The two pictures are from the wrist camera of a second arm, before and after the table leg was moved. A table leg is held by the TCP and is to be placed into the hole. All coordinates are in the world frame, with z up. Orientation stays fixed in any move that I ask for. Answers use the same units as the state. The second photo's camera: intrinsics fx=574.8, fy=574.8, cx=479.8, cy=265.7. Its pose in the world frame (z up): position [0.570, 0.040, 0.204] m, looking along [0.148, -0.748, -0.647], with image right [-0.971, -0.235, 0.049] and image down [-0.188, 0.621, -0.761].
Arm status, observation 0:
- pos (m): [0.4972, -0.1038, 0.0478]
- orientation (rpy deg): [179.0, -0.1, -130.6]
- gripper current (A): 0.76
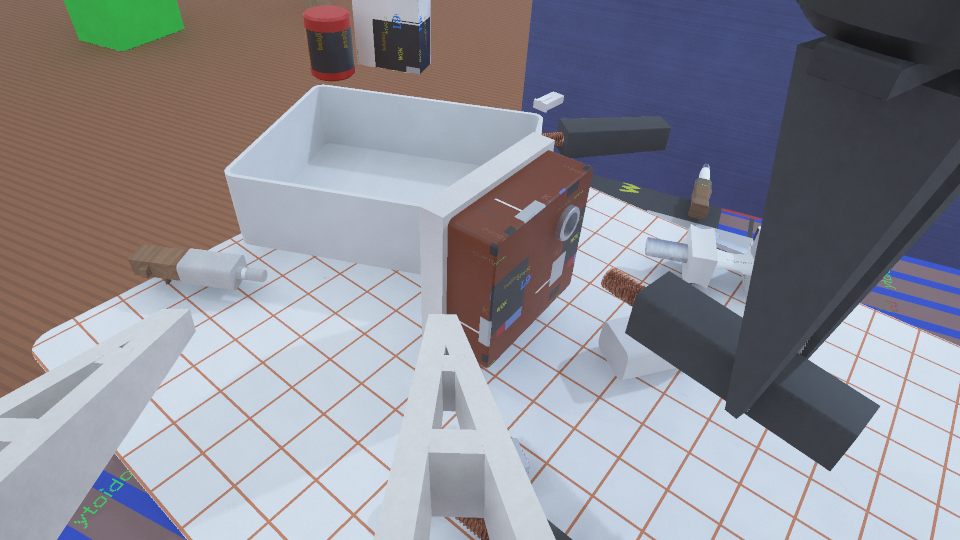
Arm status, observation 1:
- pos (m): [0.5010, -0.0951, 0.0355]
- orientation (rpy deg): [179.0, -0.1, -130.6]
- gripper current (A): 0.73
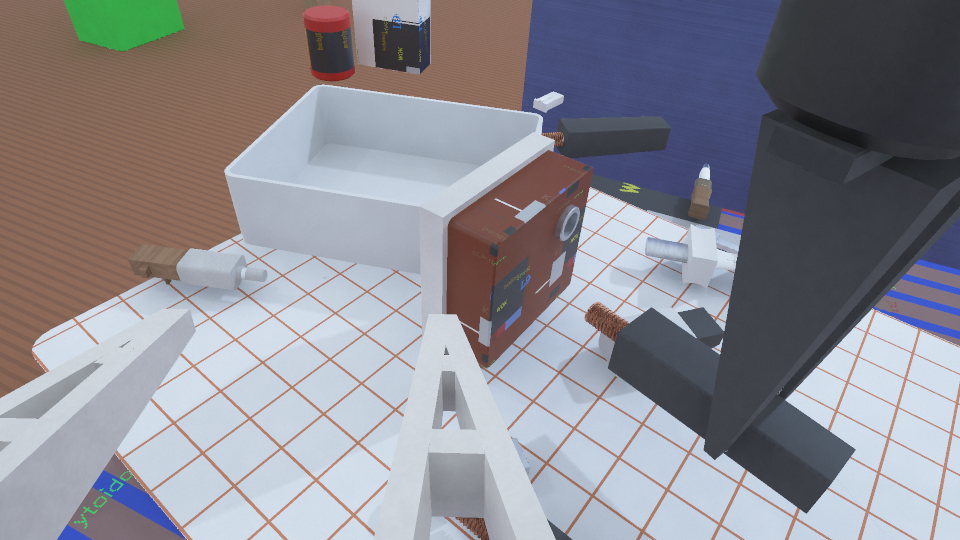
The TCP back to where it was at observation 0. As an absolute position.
[0.4972, -0.1038, 0.0478]
